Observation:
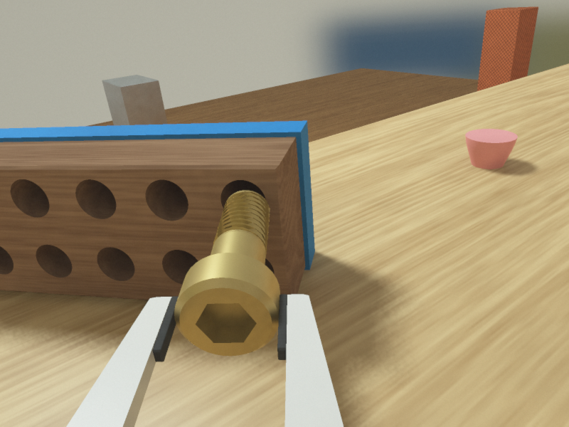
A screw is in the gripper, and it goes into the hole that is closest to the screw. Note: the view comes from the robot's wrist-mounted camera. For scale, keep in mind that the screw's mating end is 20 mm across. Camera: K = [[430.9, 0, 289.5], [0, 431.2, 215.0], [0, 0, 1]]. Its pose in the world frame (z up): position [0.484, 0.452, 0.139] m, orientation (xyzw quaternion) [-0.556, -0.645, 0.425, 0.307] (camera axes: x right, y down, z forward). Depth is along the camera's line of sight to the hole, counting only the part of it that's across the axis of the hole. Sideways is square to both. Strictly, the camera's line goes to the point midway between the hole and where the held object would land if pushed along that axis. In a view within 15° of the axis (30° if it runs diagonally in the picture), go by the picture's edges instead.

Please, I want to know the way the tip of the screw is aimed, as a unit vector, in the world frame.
[-0.98, -0.18, 0.06]
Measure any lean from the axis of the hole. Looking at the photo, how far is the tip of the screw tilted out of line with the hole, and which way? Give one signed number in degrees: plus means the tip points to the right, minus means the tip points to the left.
-11°
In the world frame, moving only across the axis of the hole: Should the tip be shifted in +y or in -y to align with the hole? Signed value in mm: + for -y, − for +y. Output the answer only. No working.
3
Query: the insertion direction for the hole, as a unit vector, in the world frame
[-1.00, 0.00, 0.00]
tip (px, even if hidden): (247, 209)
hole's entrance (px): (243, 201)
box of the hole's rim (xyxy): [220, 180, 266, 222]
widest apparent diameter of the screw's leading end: 42 px
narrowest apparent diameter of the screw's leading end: 36 px
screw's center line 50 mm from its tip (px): (233, 285)
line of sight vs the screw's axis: 30°
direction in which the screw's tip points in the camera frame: [0.01, -0.51, 0.86]
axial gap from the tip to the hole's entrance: 4 mm
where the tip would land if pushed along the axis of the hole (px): (249, 205)
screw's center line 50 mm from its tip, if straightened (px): (204, 278)
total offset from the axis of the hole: 3 mm
